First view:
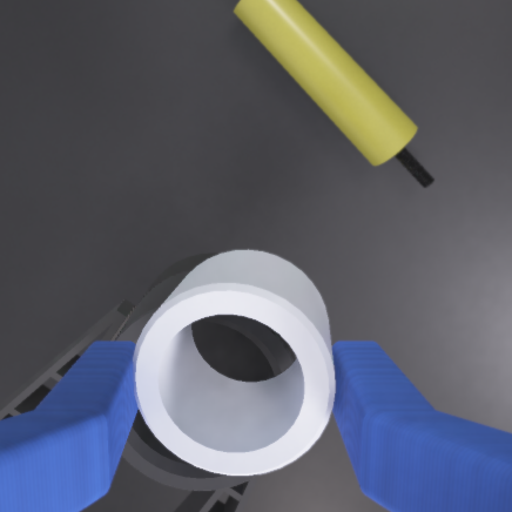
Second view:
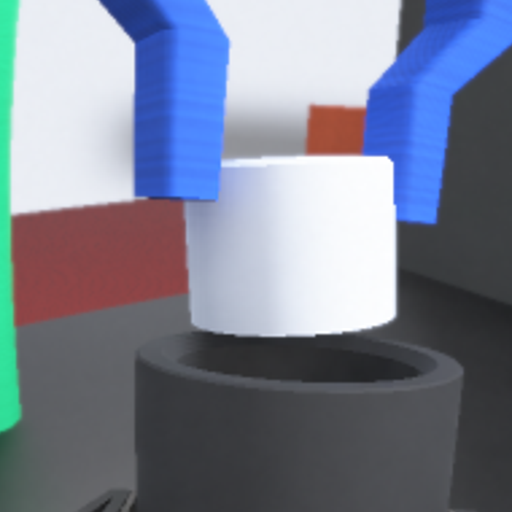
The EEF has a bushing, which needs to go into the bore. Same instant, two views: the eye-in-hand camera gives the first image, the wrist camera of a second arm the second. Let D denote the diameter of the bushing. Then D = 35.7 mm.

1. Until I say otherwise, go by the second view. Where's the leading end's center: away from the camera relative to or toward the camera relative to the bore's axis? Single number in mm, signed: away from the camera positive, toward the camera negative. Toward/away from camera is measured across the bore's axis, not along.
21.8
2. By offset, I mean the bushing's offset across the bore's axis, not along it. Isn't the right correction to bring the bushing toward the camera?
Yes
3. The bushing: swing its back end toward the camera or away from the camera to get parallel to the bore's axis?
away
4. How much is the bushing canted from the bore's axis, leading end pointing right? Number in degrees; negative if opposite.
5
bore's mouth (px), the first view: (198, 399)
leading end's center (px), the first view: (247, 328)
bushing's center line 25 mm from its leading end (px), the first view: (231, 379)
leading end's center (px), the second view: (293, 314)
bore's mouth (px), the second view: (299, 352)
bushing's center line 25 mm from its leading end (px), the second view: (288, 171)
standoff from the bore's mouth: 2.9 mm
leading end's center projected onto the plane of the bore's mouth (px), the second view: (292, 331)
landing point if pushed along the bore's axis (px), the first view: (247, 323)
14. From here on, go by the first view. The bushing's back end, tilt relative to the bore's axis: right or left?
left
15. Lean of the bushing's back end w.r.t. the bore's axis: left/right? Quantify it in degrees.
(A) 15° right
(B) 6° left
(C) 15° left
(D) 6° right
B
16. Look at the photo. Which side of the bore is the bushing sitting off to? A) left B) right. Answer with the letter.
B
